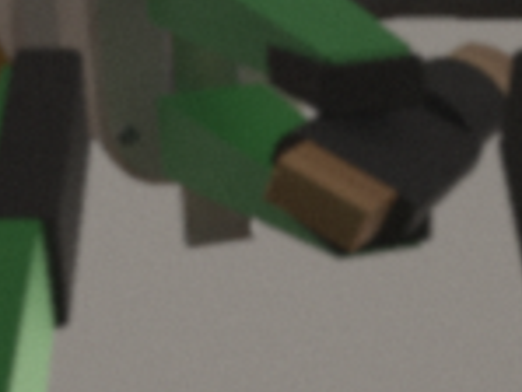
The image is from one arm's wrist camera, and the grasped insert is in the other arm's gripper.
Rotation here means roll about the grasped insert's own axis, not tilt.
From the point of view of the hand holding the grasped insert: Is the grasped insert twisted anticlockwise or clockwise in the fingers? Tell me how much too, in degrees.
Anticlockwise, 29°
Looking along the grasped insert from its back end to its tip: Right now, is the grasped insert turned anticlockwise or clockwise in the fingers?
Anticlockwise
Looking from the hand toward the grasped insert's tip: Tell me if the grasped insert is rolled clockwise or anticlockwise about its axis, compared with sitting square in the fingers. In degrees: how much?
Anticlockwise, 29°
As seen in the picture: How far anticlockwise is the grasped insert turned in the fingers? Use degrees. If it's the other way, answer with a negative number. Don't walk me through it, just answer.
-29
